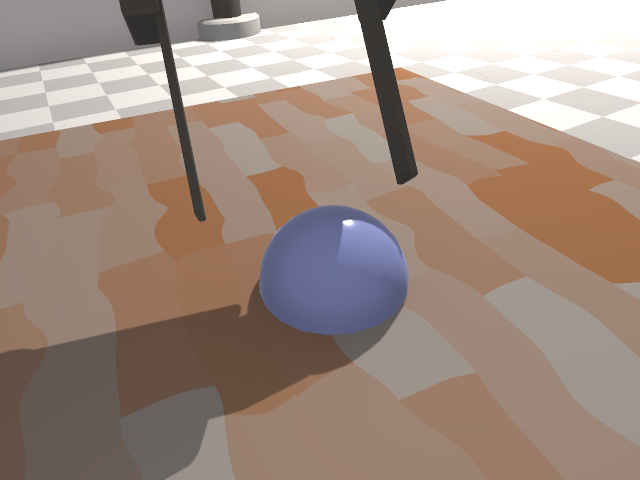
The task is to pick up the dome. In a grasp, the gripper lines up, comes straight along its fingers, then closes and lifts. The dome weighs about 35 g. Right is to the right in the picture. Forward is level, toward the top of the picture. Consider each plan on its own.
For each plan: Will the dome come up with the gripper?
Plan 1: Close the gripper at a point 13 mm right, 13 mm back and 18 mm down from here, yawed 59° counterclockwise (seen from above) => Yes.
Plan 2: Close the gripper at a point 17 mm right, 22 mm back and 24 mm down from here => Yes.
